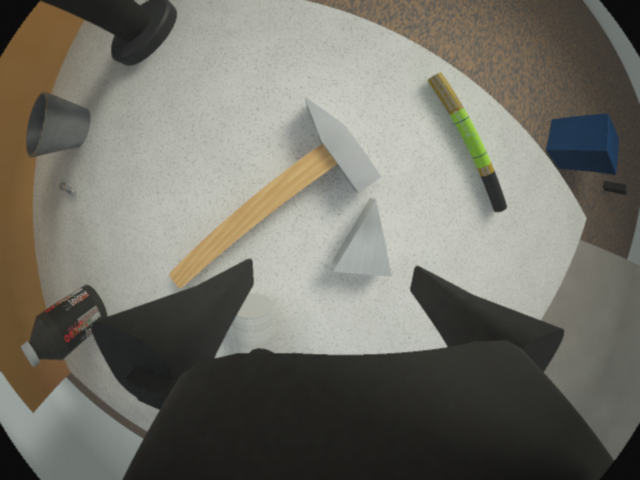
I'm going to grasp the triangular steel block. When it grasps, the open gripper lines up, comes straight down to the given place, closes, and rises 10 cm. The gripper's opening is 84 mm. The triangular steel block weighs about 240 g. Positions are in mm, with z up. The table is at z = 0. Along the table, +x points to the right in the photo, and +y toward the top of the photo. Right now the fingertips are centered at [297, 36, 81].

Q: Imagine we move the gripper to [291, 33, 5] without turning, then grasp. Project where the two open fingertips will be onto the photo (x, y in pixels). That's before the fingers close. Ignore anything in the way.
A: [271, 240] and [371, 244]

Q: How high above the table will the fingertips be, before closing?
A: 5 mm

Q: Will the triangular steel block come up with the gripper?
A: No.

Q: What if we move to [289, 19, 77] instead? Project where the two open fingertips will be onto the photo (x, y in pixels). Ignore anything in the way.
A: [245, 297] and [392, 304]

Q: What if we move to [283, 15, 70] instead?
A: [241, 297] and [380, 304]
